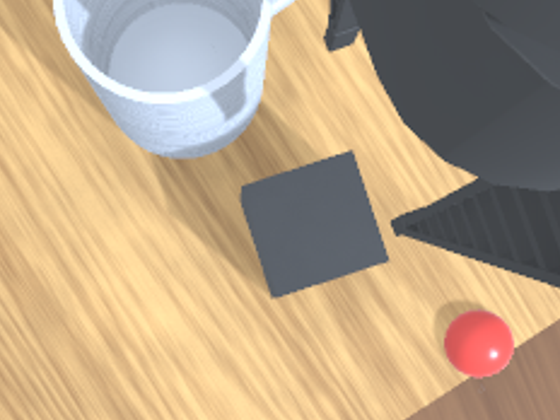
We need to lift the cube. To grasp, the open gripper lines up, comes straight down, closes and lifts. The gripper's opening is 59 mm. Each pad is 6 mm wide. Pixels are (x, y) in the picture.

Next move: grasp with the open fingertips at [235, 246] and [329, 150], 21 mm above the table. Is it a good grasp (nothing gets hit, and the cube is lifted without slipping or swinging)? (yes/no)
no
